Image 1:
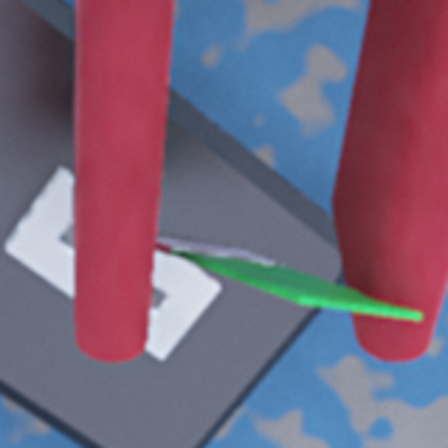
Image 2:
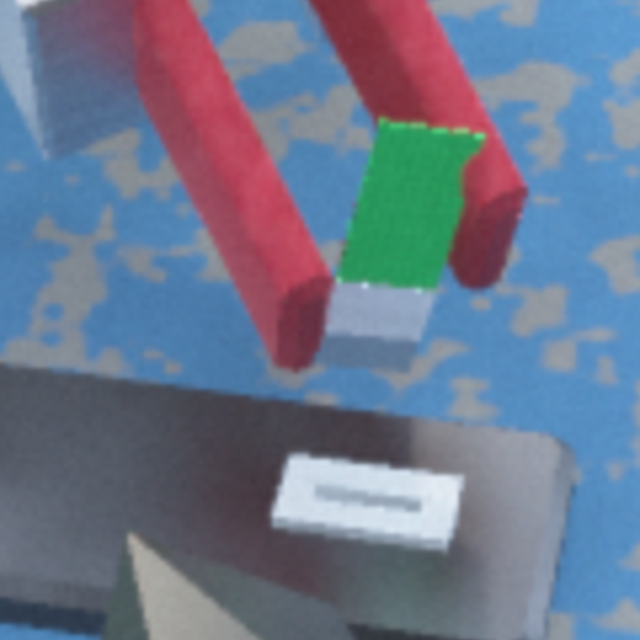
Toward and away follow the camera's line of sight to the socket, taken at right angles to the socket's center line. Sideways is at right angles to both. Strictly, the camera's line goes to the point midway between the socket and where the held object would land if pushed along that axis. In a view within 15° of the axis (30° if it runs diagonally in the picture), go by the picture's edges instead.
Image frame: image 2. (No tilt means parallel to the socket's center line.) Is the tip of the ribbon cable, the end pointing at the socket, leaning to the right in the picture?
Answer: No

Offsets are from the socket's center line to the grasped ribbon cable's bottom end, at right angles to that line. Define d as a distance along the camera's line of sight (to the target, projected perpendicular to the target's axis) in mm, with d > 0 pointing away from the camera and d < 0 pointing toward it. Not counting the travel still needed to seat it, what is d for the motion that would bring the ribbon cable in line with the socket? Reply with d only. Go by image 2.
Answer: -7.1

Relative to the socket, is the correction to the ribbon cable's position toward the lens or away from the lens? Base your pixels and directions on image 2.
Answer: Toward the lens

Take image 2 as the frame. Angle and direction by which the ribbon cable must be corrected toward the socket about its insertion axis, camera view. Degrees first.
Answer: 23° clockwise

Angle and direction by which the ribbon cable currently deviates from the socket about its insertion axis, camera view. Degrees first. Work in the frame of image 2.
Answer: 23° counterclockwise

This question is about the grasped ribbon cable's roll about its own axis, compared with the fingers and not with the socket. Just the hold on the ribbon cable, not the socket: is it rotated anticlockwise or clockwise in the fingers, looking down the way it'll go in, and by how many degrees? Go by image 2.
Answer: Clockwise, 12°

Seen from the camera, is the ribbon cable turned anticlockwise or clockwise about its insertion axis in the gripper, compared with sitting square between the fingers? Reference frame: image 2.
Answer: Clockwise

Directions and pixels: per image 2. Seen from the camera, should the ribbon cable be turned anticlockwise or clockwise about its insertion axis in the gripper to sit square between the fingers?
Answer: Anticlockwise

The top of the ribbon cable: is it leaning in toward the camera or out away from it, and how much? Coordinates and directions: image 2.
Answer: Out away from the camera, 13 degrees

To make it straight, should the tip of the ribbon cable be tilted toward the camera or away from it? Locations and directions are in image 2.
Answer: The tip should be tilted 13° away from the camera.
